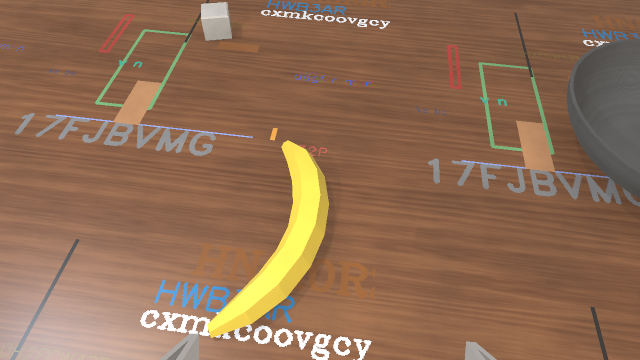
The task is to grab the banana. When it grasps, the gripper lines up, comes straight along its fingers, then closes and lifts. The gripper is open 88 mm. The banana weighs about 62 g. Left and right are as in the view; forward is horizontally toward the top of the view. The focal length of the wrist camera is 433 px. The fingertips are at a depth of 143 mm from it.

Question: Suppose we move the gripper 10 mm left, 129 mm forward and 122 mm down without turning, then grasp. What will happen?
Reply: It's held firmly, and lifts cleanly.
